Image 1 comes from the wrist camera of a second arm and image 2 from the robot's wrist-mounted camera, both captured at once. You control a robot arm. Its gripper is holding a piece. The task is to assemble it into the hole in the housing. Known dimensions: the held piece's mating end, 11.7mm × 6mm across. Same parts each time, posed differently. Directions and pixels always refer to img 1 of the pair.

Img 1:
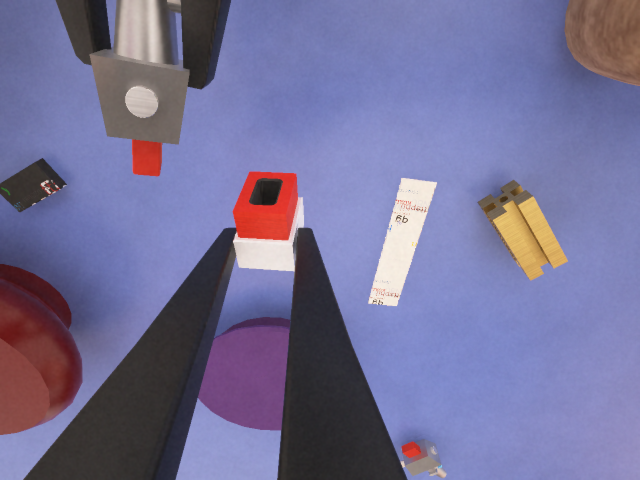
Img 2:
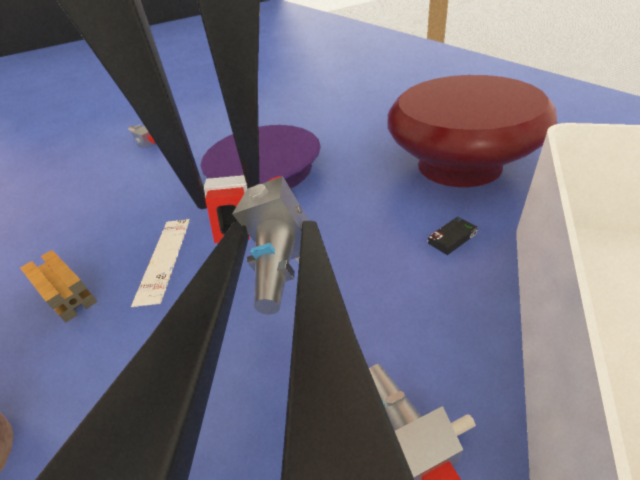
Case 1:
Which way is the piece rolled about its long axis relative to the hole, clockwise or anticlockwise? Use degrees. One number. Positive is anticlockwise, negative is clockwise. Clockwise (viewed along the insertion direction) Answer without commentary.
22
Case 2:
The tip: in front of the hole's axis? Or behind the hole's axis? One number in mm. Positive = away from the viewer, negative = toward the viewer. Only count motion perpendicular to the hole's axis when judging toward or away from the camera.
-7.6
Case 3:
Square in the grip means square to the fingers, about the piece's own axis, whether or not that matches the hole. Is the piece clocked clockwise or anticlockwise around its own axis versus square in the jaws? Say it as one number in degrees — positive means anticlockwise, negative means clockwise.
22
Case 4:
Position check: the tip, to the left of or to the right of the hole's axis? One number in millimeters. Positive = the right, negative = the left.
-30.0
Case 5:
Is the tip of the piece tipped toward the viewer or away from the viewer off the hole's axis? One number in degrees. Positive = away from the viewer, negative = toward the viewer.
-12
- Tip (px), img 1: (148,168)
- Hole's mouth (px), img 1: (266,191)

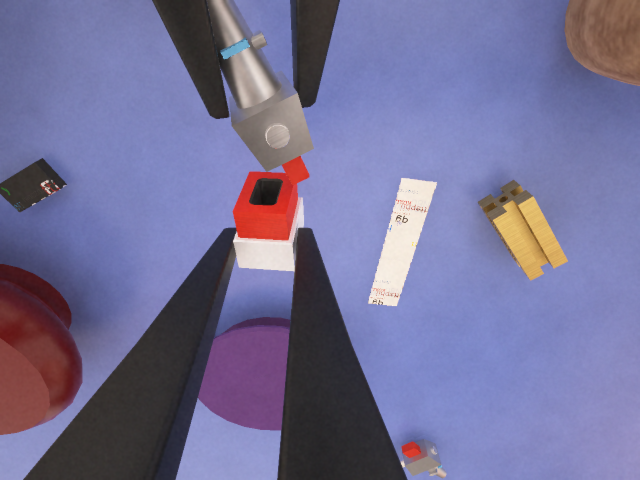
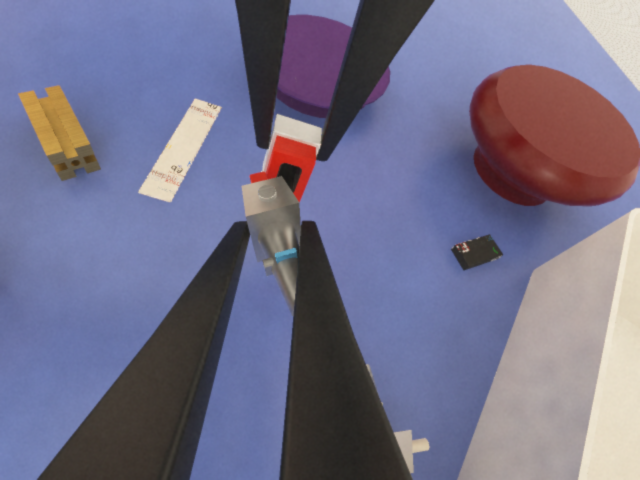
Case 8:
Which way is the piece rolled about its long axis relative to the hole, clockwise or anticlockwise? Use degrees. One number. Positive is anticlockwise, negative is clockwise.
20
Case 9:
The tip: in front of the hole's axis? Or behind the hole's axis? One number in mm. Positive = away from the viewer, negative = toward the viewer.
-2.4
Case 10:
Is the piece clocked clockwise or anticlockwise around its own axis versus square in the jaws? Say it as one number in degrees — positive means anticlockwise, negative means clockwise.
-1
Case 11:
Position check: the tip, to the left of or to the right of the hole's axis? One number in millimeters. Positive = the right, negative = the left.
10.3
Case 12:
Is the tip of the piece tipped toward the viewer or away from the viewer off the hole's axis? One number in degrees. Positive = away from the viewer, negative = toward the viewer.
-6
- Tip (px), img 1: (298,173)
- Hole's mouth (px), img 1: (266,191)

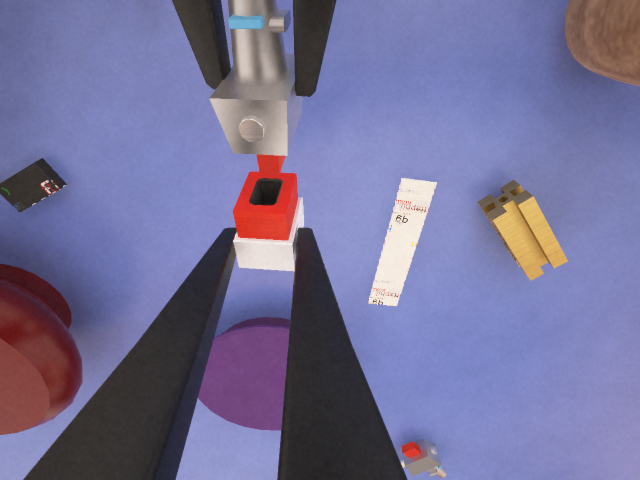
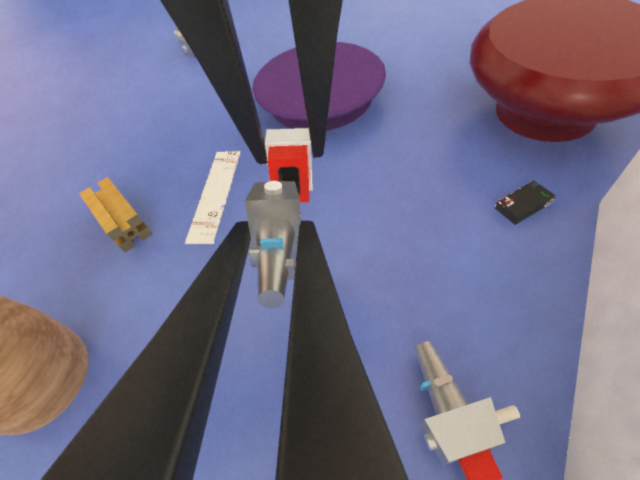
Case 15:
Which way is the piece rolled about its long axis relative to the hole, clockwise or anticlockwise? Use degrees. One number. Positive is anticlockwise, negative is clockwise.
-1
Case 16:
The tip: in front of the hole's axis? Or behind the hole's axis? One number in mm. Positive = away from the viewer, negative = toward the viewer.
-3.8
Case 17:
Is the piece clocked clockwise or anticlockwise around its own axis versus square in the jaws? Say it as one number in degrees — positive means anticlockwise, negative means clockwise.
-1
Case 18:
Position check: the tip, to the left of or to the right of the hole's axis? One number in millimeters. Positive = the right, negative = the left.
3.2
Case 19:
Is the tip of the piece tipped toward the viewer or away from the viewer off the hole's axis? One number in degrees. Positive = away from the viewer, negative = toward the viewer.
2
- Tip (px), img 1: (273,162)
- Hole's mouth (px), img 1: (266,191)
